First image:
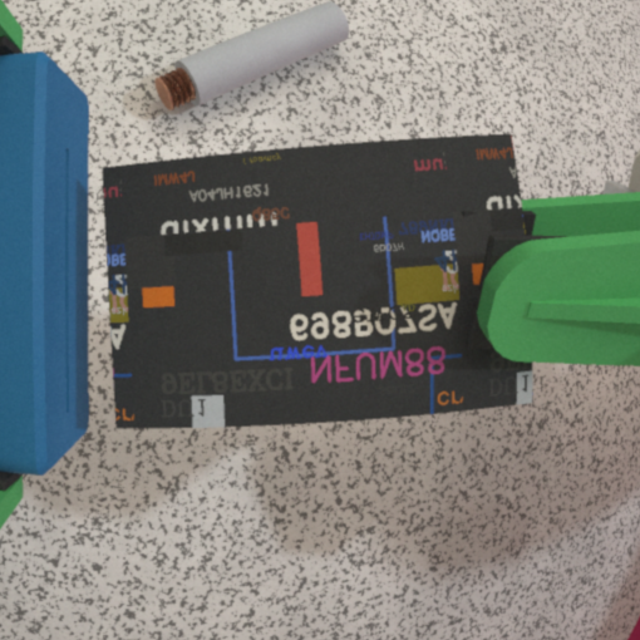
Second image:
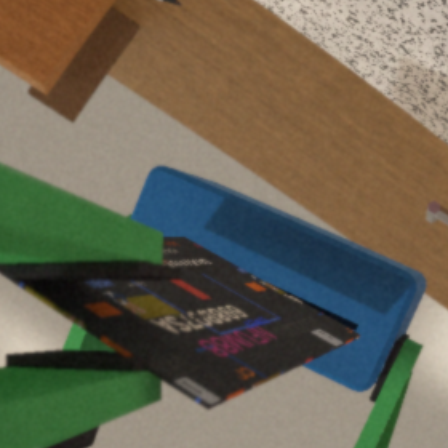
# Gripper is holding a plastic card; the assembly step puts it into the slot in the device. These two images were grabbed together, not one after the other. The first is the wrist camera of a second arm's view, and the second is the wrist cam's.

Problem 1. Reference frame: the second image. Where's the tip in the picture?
(268, 285)

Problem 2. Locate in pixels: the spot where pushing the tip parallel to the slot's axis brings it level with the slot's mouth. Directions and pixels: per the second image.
(277, 284)

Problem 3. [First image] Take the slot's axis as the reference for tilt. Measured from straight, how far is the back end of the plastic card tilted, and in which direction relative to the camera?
4°, toward the camera

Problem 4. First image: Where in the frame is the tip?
(109, 297)

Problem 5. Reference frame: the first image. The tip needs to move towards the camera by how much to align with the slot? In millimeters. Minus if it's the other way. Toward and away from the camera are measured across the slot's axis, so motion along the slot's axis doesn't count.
1.7

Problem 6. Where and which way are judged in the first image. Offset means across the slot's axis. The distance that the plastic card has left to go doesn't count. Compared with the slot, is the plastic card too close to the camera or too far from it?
Too far

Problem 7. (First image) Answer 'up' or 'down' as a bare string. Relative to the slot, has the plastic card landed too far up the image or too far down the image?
down

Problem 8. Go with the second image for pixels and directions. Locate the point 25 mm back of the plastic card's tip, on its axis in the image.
(228, 291)

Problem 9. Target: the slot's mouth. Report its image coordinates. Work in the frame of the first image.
(66, 281)

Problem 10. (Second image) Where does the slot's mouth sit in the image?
(264, 284)

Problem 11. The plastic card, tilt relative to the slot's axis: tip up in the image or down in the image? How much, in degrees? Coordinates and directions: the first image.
4 deg down

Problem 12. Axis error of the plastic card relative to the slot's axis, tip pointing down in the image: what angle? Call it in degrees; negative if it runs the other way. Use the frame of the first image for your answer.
4

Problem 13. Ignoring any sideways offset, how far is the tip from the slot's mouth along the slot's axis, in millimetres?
8.5 mm

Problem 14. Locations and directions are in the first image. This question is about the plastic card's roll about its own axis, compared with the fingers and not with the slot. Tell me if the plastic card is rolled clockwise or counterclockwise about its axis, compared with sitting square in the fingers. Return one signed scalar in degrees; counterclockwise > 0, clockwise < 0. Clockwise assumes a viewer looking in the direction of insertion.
-28

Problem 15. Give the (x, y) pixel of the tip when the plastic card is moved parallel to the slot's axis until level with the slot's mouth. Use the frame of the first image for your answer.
(68, 296)

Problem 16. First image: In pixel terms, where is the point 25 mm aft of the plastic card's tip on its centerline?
(231, 289)

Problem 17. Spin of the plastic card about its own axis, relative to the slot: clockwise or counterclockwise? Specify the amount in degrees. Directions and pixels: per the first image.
3 deg clockwise

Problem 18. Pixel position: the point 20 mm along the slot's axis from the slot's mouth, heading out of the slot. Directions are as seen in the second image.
(241, 286)

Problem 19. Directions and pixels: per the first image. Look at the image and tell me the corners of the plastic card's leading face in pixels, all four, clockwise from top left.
(102, 174), (103, 174), (116, 420), (115, 421)

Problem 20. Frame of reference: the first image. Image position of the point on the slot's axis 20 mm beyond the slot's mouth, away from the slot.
(163, 282)
